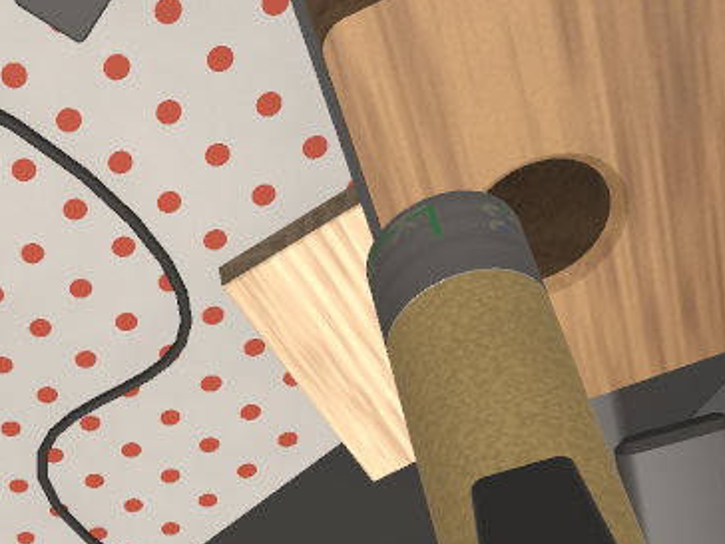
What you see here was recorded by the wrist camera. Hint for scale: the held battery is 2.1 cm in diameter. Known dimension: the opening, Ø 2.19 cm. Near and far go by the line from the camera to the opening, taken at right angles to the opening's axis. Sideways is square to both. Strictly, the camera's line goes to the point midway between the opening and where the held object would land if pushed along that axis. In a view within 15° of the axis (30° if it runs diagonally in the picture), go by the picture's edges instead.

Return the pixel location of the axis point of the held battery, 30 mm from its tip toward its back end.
(493, 410)

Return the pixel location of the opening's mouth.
(540, 230)

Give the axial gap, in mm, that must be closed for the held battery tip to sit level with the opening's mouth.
18.9 mm

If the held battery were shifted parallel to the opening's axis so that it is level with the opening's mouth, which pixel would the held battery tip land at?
(413, 180)

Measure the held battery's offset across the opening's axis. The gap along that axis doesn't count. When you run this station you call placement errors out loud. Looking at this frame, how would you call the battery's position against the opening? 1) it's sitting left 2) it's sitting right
1

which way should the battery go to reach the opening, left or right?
right

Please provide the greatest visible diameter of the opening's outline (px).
157 px

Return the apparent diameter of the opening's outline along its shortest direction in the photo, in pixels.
110 px

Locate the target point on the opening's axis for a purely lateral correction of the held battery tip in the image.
(577, 304)

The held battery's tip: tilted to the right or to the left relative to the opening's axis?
right

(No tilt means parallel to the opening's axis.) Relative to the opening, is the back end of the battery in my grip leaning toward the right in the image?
No

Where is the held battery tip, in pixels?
(442, 253)

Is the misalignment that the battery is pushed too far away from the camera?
No

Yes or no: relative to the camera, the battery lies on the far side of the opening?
No

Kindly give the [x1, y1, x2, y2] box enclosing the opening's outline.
[468, 165, 614, 290]

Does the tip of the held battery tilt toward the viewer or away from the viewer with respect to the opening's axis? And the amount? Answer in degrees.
toward, 5 degrees
